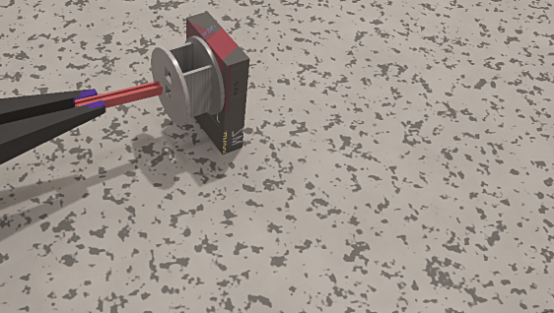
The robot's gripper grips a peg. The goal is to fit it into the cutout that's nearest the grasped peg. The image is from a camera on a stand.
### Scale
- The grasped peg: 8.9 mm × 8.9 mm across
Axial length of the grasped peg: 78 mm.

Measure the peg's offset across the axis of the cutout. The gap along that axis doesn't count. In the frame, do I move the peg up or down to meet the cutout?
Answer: down

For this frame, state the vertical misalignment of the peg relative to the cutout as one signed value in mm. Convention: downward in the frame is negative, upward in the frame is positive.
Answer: +5.6 mm

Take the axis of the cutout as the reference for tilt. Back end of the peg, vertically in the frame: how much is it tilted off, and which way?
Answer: 4°, up

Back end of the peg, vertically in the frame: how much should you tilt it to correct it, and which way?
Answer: 4°, down
